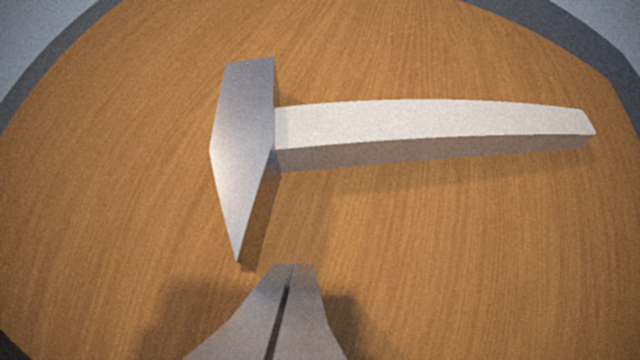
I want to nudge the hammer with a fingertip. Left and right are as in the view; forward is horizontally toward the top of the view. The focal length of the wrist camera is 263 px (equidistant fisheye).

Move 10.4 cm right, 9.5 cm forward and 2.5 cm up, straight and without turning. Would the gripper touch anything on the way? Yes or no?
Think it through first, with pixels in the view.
Path of the gripper's tip: (294, 273) to (495, 63)
Height above the table: 1.2 cm to 3.7 cm
Nothing is in the way.
Answer: No
